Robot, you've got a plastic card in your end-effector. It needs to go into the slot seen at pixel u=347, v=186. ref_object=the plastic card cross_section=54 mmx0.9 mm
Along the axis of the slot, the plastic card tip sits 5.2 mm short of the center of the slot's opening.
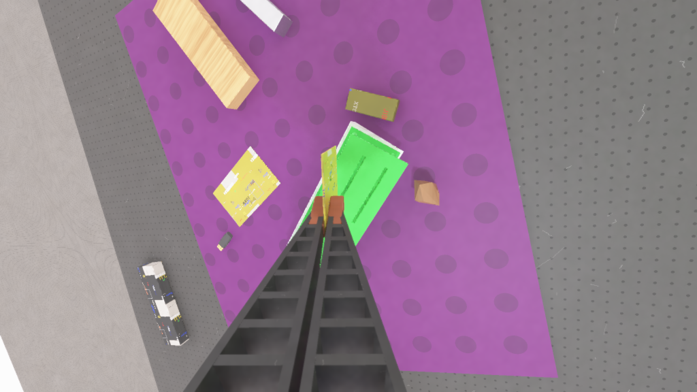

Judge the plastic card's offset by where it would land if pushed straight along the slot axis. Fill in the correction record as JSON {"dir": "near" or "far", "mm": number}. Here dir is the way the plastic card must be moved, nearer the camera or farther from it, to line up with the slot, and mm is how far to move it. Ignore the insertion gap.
{"dir": "far", "mm": 6}
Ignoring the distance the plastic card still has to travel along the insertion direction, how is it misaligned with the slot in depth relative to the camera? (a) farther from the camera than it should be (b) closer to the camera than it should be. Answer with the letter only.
b
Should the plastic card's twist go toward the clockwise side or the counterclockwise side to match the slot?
clockwise
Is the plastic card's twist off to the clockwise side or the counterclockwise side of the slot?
counterclockwise
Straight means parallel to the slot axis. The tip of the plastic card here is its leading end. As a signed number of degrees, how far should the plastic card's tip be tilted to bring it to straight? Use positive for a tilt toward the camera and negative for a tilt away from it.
+10°
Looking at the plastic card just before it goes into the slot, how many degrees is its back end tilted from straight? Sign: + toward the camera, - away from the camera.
+10°
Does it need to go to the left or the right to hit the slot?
right
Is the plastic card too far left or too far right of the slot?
left
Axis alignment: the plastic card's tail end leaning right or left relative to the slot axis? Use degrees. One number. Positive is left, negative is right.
+2
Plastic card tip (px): (336, 180)
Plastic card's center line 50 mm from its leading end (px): (331, 195)
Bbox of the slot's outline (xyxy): [331, 156, 365, 213]
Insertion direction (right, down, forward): [0.01, -0.40, 0.92]
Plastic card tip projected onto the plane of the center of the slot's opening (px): (337, 178)
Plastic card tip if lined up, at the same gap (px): (347, 188)
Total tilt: 10°
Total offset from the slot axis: 1.0 cm
